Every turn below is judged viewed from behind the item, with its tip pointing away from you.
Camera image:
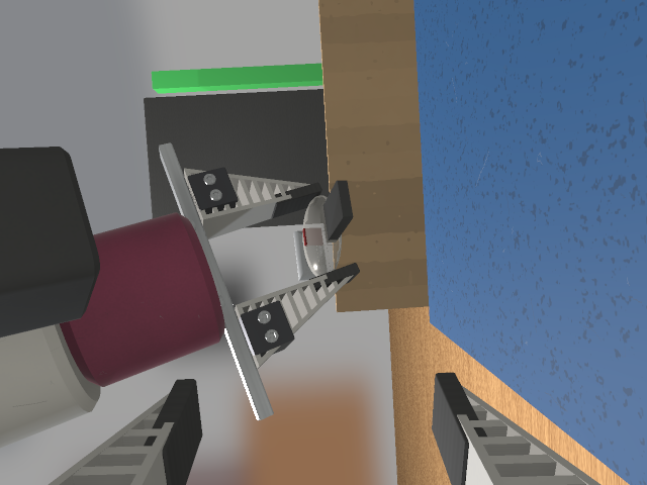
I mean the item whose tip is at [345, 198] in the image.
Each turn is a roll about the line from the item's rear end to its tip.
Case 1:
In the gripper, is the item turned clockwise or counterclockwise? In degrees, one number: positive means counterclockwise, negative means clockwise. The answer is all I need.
+17
